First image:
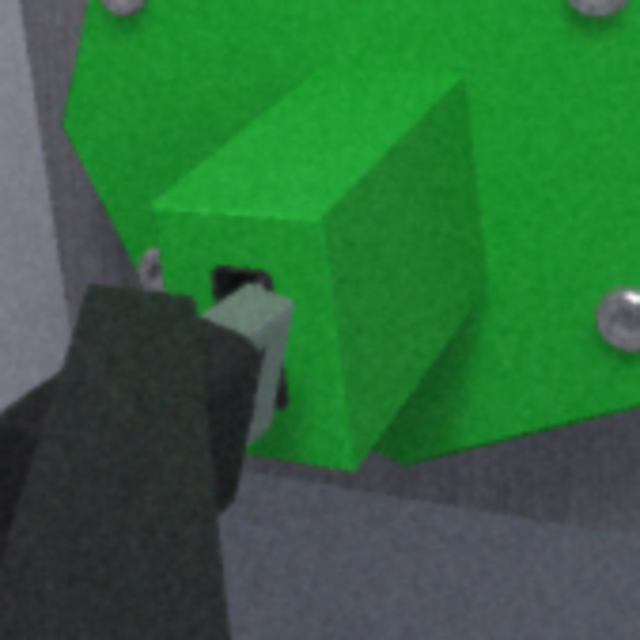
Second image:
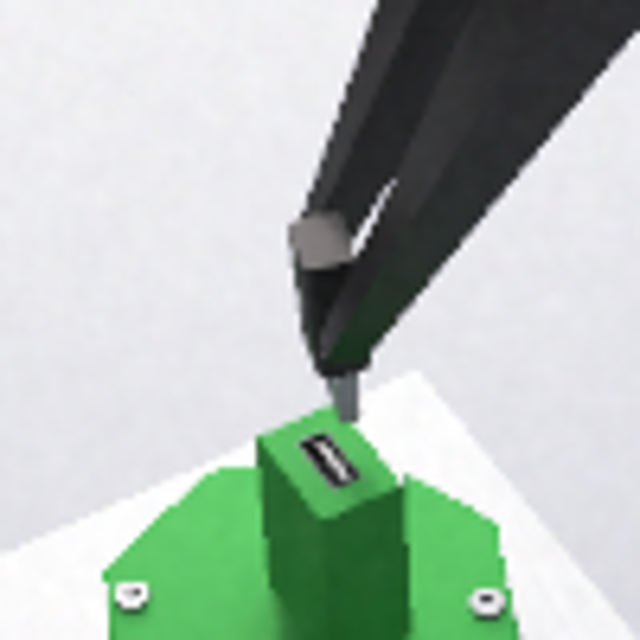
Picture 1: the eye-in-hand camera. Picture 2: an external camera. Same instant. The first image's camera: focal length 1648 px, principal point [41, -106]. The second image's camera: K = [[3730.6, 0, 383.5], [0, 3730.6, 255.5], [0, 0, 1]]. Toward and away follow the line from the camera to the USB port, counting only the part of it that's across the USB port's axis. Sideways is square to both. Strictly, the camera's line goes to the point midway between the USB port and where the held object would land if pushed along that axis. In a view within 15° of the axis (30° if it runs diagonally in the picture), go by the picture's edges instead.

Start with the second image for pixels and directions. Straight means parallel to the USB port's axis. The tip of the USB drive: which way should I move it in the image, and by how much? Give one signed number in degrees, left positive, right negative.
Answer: 3°
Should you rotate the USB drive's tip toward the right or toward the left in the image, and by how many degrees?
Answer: Toward the left, 3°
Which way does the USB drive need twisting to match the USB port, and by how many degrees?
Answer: Counterclockwise, 16°
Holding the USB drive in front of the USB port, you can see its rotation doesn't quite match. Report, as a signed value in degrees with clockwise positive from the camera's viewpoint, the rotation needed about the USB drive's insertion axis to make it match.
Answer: -16 degrees
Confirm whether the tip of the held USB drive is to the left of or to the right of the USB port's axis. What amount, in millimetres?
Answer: right, 3 mm
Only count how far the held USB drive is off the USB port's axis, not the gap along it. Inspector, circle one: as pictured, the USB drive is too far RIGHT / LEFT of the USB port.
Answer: Right
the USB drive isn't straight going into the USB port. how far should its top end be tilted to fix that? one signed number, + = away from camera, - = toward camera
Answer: -6°
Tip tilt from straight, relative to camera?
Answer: 6° toward the camera.
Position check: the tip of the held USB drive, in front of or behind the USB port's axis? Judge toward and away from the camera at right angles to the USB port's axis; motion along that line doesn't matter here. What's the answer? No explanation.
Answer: behind
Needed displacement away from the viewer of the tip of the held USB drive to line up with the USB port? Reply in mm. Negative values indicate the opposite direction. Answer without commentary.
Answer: -5
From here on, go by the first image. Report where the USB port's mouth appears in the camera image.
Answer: [249, 337]
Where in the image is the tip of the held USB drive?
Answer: [259, 355]
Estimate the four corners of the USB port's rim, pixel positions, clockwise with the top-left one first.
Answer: [215, 270], [267, 275], [284, 404], [232, 397]
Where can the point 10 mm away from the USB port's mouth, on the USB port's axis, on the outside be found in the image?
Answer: [202, 387]
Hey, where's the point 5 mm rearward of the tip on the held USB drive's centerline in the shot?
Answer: [233, 374]
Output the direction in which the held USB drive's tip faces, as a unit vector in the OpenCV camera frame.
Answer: [0.53, -0.10, 0.84]
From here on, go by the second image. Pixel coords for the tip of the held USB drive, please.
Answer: [344, 402]
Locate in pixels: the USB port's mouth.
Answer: [329, 460]
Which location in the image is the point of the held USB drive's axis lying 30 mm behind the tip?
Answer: [326, 273]
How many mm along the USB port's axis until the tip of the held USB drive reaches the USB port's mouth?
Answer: 9 mm
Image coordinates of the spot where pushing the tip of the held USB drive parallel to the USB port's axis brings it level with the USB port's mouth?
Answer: [346, 436]
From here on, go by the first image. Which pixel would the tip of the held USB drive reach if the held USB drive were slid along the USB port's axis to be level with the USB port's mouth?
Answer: [300, 309]
